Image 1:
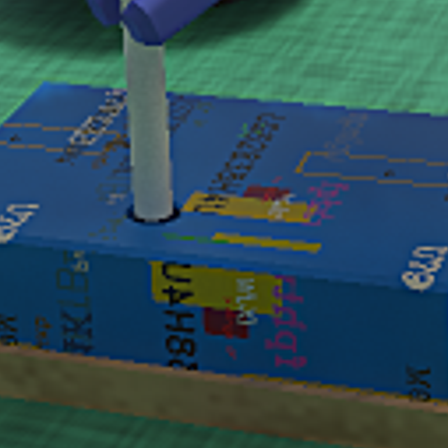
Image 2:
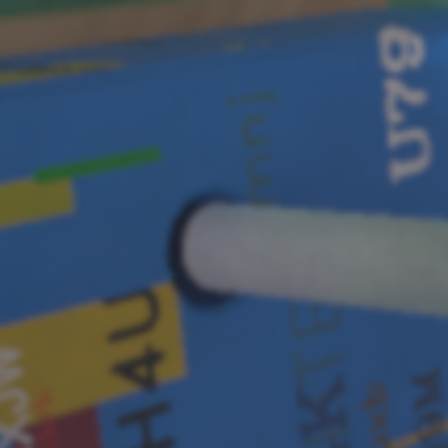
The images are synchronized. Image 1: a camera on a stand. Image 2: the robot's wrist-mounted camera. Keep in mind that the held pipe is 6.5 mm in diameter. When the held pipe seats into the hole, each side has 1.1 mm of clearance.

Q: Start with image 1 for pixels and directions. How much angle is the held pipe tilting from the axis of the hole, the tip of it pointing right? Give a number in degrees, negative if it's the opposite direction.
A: 0
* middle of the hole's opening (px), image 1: [154, 211]
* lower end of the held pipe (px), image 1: [153, 211]
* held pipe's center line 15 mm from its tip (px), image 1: [148, 129]
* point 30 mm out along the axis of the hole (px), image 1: [144, 44]
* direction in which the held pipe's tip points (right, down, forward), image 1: [0.07, 0.94, 0.34]
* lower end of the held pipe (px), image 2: [216, 246]
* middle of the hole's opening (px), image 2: [215, 251]
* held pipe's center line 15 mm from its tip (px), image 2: [362, 260]
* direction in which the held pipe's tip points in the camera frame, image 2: [-0.81, -0.09, 0.58]
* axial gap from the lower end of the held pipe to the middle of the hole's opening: 0 mm
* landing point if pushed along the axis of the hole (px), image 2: [215, 246]
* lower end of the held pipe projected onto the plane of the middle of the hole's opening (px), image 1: [153, 212]
